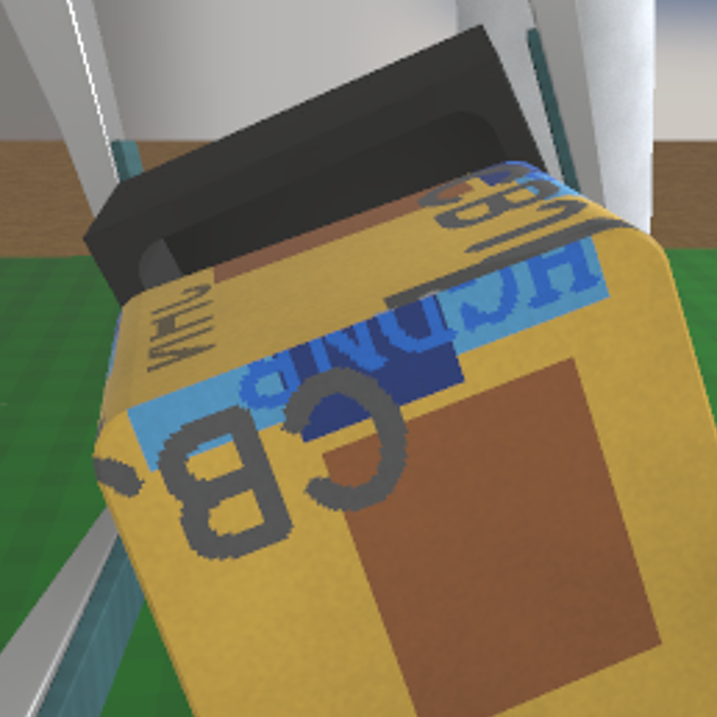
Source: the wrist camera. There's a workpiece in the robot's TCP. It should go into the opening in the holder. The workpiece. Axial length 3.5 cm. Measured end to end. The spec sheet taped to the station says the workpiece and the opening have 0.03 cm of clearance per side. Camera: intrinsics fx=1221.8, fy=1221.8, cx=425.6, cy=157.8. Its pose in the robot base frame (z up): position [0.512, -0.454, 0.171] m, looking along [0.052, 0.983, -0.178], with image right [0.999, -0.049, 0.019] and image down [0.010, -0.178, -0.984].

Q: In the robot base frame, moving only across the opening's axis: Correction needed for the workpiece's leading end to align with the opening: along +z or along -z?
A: -z

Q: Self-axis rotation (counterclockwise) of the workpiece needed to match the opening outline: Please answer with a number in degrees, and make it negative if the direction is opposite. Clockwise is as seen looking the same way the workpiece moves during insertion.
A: 7

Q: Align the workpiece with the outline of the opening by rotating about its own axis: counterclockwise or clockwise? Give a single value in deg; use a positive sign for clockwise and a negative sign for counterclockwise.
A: -7

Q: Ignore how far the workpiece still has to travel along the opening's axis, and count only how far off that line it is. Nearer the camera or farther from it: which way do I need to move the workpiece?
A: Farther from it.

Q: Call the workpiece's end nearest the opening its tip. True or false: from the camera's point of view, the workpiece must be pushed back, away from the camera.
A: True

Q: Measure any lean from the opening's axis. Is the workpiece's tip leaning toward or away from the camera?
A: It's leaning away from the camera.

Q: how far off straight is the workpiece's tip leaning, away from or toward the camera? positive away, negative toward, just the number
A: +7°

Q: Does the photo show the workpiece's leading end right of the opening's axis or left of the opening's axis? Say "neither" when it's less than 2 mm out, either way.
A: neither

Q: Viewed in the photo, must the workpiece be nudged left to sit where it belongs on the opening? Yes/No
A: Yes

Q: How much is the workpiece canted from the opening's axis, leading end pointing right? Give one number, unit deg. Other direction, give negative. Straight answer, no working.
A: -9

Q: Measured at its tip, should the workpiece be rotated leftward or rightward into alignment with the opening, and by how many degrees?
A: Rightward, 9°

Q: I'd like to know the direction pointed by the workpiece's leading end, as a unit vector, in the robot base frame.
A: [-0.15, 0.99, -0.02]

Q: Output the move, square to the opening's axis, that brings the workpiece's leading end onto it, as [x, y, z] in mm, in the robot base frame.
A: [-1.2, 0.2, -1.7]

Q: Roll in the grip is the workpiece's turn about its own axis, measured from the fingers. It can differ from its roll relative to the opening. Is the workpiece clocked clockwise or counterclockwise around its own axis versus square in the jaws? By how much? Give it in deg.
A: 18 degrees counterclockwise
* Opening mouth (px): x=381, y=340
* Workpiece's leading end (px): x=395, y=427
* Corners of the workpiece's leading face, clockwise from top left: x=103, y=305, x=536, y=149, x=653, y=535, x=259, y=697
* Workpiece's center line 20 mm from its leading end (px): x=430, y=504
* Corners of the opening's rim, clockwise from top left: x=125, y=254, x=481, y=99, x=622, y=422, x=292, y=557
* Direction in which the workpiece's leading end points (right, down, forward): [-0.19, -0.16, 0.97]
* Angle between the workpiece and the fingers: 14 degrees
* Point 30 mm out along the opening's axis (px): x=385, y=456
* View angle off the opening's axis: 25 degrees
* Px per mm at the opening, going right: 7.5

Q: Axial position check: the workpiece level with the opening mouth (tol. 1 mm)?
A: No
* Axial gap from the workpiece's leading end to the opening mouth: 27 mm
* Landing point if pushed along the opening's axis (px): x=391, y=328
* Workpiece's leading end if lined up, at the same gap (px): x=384, y=441
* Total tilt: 11 degrees
